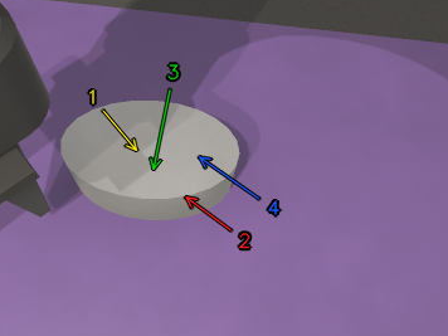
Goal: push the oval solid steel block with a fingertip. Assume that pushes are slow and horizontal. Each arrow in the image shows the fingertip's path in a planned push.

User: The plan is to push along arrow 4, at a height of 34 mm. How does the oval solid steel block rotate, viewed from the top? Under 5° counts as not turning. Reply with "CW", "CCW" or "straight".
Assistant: CCW
